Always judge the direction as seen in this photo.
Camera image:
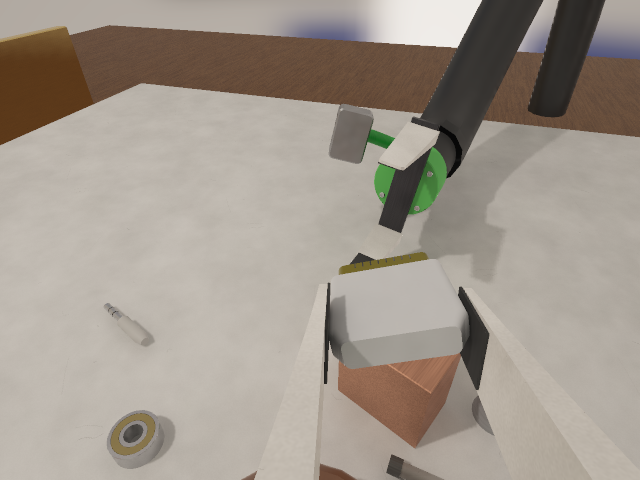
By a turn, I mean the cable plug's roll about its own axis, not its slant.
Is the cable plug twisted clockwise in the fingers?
no
